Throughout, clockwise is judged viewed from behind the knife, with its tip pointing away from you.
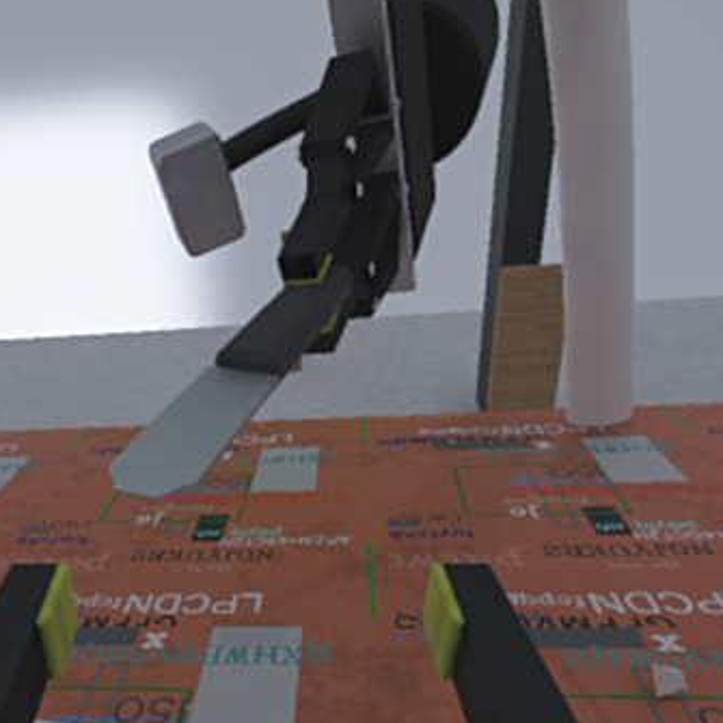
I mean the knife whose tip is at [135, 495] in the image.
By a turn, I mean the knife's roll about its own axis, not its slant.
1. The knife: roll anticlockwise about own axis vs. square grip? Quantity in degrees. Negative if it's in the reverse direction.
12

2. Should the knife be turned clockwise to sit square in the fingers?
Yes
